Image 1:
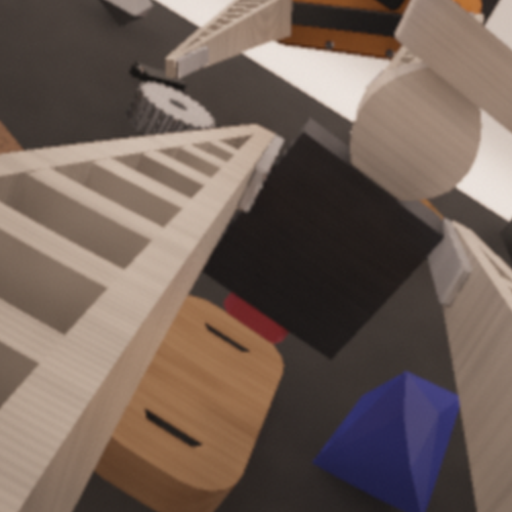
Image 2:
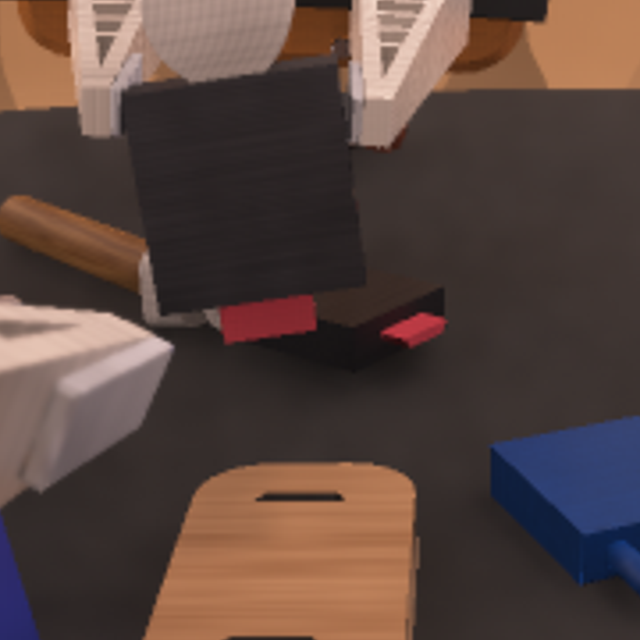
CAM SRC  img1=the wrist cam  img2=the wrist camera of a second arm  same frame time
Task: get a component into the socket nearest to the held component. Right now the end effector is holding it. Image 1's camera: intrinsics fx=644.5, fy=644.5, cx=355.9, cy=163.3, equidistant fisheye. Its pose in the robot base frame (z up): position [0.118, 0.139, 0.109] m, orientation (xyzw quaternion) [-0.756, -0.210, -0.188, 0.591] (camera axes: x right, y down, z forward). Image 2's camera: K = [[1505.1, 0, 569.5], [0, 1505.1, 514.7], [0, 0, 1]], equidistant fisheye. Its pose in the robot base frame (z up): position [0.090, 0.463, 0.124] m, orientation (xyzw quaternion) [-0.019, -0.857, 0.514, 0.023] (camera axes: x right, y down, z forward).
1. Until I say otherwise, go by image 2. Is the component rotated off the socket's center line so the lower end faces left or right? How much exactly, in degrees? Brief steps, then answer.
Lower end at (271, 334)
30 mm back along its center line: (240, 141)
If it were straight, that would be at (260, 141)
The difference has a component of 20.3 px left
At about 6.87 px/mm, that's 20.3 / 6.87 = 3.0 mm
Its upper end leans asin(3.0 / 30) = 6° that way, so its lower end points right
Answer: right, 6°

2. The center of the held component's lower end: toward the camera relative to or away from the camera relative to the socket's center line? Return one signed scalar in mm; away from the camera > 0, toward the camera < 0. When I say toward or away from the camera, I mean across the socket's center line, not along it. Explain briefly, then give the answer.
Image 2: lower end at (271, 334), socket at (300, 496)
Image 1: lower end at (250, 326), socket at (171, 429)
Let g be the gap along the axis, d the offset away from image 2's camera, and s the offset to the right in image 2
s ≈ -2.9 mm
In image 2 it looks 24.9 mm out along the axis: 0.89 g + 0.45 d = 24.9
In image 1 it looks 26.2 mm out along the axis: 0.74 g - 0.66 d - 0.11 s = 26.2
Solving: g = 30.5 mm, d = -5.0 mm
Answer: -5.0

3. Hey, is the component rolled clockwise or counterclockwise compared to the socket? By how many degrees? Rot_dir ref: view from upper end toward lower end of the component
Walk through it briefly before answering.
Across its lower end, its midline runs from (228, 340) to (314, 327)
Matched to the socket, that would run from (229, 339) to (313, 329)
So it's rolled about 5° counterclockwise
Answer: counterclockwise, 5°

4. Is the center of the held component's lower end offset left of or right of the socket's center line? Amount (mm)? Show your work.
Lower end at (271, 334), socket at (300, 496)
Gap along the axis ≈ 30.4 mm
Pushed straight in, it lands at (283, 511)
Its miss has a component of 17.9 px left
Scale that way ≈ 6.16 px/mm
Offset = 17.9 / 6.16 = 2.9 mm
Answer: left, 2.9 mm
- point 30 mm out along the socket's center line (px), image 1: (233, 333)
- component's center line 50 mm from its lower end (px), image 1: (411, 134)
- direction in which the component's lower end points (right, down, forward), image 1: [-0.61, 0.75, 0.25]
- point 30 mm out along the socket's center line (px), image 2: (289, 324)
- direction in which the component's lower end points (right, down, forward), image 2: [0.09, 0.89, 0.45]
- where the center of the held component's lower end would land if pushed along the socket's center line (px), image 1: (187, 421)
